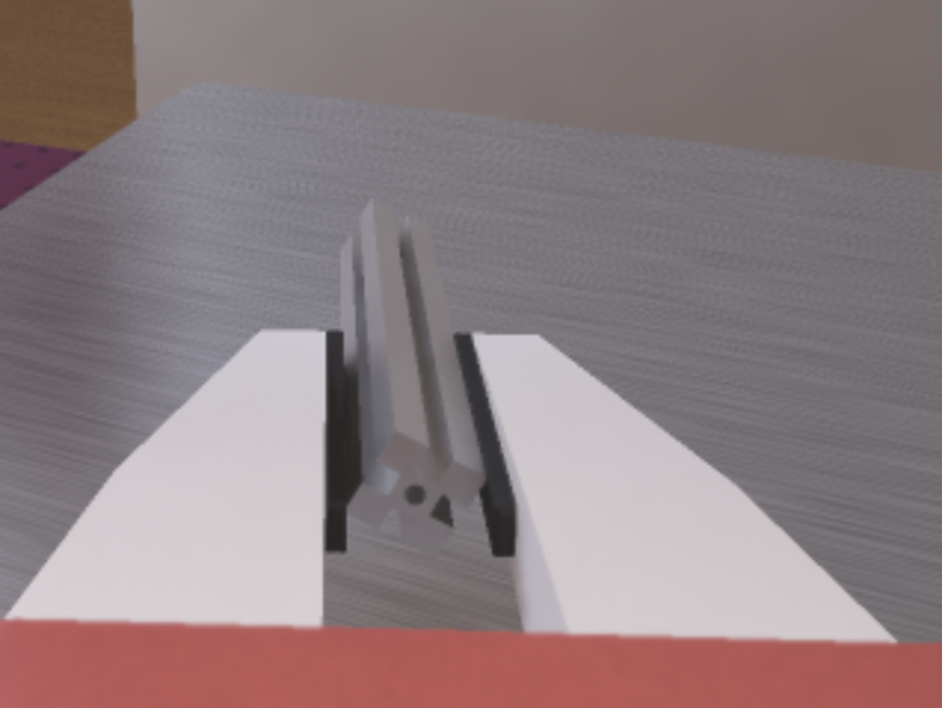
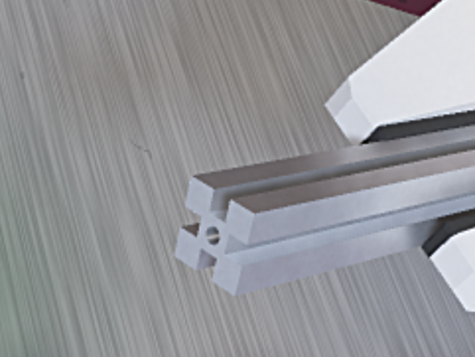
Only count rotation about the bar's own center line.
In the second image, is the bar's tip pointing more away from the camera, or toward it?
toward
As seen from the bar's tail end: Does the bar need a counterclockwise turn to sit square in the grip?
yes
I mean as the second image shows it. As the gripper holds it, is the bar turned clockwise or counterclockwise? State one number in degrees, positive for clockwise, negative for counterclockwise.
-28
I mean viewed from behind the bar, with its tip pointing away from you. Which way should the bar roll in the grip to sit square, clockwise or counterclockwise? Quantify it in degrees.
28° counterclockwise
